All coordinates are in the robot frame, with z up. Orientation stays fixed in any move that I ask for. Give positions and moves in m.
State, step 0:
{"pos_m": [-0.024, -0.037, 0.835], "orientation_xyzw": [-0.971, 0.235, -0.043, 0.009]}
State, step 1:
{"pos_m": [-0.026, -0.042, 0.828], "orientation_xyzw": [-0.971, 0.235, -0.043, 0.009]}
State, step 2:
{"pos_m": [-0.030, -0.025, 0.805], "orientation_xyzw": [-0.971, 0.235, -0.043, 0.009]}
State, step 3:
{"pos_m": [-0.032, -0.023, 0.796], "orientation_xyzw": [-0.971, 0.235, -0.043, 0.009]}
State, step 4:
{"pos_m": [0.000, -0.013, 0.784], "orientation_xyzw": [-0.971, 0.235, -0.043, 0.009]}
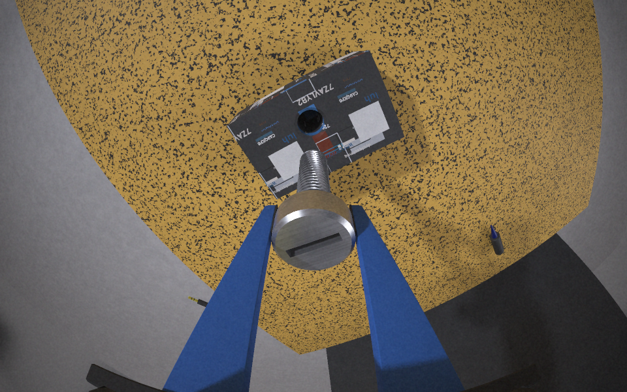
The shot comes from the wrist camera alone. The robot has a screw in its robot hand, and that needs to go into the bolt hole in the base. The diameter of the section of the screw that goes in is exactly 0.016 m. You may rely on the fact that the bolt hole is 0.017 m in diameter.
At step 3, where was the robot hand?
[-0.032, -0.023, 0.796]

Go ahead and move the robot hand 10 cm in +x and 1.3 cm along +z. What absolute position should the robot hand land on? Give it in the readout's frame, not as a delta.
[0.100, -0.013, 0.797]
